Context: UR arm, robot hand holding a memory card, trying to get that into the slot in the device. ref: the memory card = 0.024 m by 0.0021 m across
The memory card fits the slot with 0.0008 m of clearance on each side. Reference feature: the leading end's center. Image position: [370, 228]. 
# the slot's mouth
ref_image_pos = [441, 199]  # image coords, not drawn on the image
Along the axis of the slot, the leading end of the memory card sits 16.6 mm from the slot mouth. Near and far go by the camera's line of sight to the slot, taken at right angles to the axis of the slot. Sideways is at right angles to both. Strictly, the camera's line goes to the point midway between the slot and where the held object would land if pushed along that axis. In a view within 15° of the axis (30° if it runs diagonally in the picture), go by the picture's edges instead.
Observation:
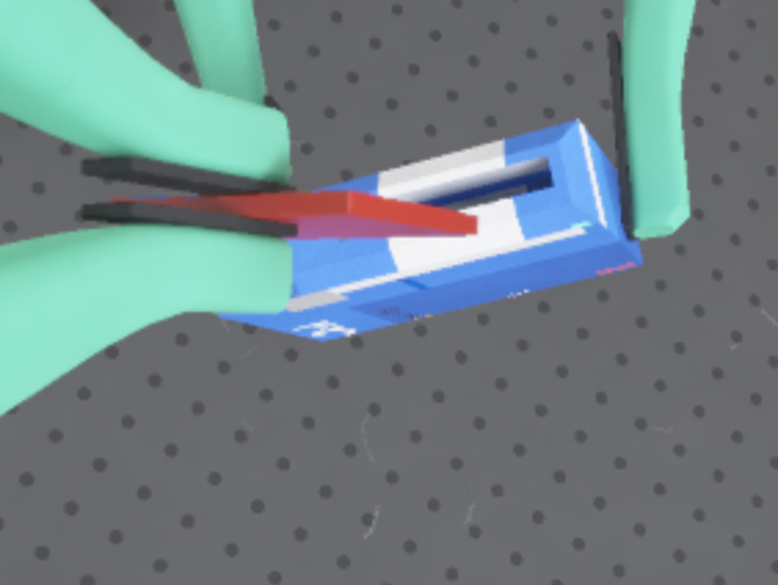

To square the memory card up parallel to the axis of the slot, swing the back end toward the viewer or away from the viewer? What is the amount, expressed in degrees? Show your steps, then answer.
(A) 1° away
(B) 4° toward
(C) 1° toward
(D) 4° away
Leading end at [370, 228]
30 mm back along its center line: [234, 207]
If it were straight, that would be at [276, 181]
The difference has a component of 24.4 px away from the viewer
At about 10.62 px/mm, that's 24.4 / 10.62 = 2.3 mm
Its back end leans asin(2.3 / 30) = 4° that way, so its leading end points toward the viewer
So: B
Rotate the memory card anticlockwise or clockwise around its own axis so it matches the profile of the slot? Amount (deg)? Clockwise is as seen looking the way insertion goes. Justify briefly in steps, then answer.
Across its leading end, its midline runs from [370, 238] to [370, 218]
Matched to the slot, that would run from [372, 238] to [368, 218]
So it's rolled about 14° clockwise
So: anticlockwise, 14°
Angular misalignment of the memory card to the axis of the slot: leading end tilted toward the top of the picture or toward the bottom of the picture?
up
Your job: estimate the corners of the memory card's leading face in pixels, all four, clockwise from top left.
[268, 220], [479, 215], [478, 236], [268, 240]
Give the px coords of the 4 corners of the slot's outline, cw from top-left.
[333, 211], [547, 155], [554, 186], [339, 241]
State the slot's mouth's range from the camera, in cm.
18.4 cm
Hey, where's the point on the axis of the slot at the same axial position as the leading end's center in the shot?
[404, 175]
